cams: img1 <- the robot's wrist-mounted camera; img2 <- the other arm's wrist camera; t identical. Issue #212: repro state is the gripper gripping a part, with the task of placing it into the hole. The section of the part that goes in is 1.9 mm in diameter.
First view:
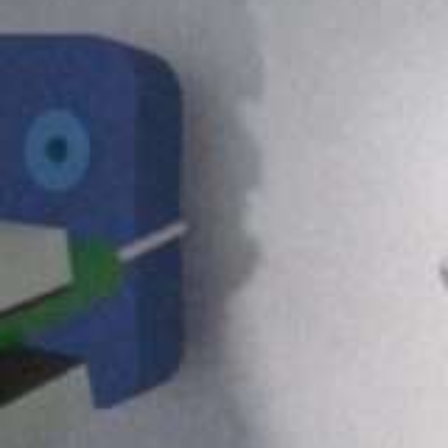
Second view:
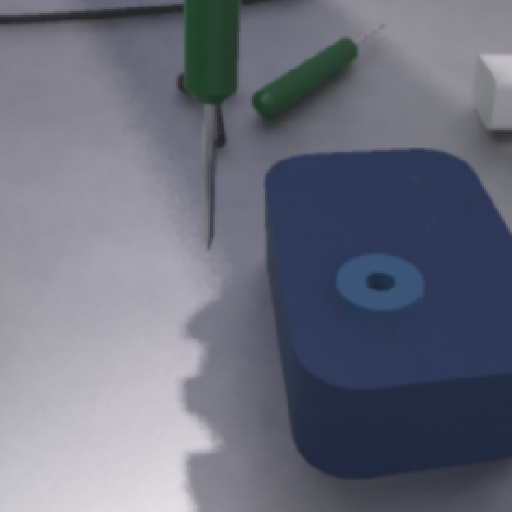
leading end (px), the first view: (187, 223)
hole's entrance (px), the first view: (56, 150)
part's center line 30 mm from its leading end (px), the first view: (85, 272)
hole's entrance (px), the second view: (380, 280)
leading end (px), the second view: (207, 251)
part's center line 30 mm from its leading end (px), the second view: (211, 63)
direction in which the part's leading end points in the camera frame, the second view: [-0.10, 0.92, 0.38]
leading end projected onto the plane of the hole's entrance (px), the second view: (207, 252)
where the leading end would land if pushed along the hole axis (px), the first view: (188, 223)
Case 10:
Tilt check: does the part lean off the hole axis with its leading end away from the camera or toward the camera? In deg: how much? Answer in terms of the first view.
toward, 5 degrees
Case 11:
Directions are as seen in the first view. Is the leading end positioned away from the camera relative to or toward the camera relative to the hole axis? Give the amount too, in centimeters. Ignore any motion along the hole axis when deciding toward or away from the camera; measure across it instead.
toward, 2.54 cm
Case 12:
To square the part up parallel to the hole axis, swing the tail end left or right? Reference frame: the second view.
left
